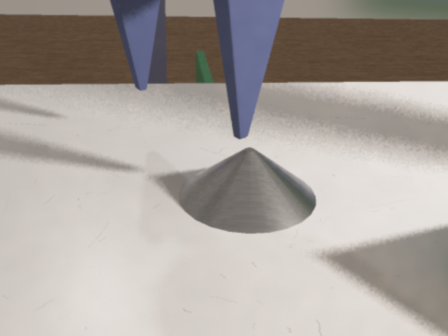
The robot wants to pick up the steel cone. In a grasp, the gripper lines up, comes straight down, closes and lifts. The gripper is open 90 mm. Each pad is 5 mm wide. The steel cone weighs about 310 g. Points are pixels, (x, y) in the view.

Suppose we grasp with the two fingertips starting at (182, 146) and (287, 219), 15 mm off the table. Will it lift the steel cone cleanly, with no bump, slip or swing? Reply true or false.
false
